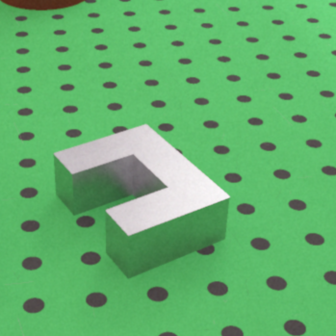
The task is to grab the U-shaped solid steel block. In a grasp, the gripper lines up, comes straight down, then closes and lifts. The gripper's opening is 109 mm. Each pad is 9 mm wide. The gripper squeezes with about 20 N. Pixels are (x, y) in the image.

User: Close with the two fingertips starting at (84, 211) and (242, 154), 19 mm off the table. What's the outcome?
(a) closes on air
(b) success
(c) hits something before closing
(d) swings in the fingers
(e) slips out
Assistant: b
